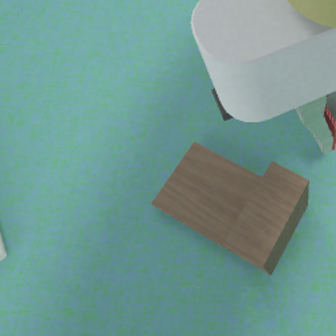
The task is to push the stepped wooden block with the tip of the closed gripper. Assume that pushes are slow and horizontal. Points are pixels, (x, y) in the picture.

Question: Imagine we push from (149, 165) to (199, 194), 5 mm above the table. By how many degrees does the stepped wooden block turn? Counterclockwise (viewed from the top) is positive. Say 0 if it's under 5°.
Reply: 0
